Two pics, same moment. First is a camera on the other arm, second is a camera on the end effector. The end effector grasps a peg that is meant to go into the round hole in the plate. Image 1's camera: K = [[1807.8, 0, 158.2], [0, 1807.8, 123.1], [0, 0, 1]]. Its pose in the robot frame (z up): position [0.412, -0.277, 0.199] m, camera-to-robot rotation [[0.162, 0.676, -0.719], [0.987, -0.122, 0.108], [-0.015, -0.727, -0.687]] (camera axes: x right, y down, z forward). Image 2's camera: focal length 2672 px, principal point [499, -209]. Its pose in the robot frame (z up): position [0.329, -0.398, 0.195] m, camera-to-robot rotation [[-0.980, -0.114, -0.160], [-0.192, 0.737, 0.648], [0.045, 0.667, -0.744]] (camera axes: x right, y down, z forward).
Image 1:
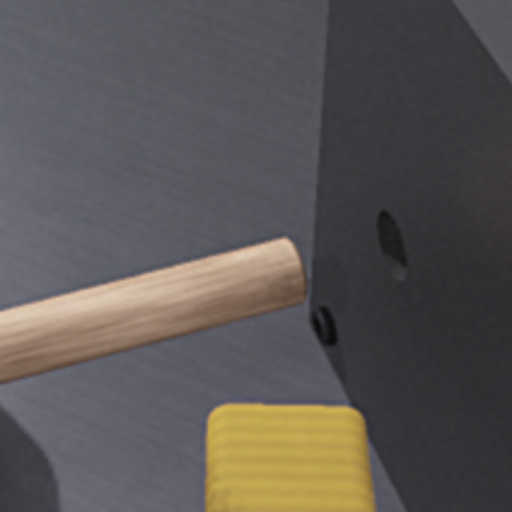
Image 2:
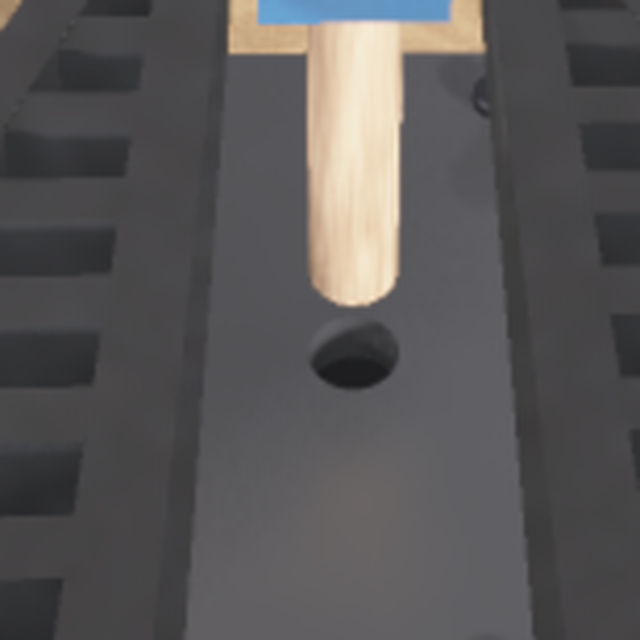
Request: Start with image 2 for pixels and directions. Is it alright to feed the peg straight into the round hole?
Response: Yes. It's lined up and straight, so slide it straight in.
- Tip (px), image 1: [297, 270]
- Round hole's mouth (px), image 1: [391, 245]
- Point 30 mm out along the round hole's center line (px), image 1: [78, 327]
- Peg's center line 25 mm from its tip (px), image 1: [31, 340]
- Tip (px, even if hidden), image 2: [353, 273]
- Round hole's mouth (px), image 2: [353, 352]
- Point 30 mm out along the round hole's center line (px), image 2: [352, 77]
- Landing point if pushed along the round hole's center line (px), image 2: [353, 352]
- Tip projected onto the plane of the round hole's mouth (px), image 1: [391, 245]
